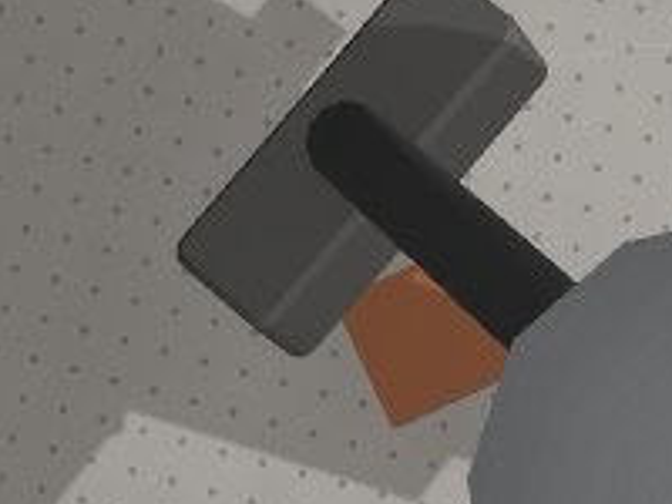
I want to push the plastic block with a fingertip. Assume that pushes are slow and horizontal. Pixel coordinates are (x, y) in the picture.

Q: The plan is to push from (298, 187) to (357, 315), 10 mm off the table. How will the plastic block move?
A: It slides, and turns counterclockwise by about 35° (seen from above).
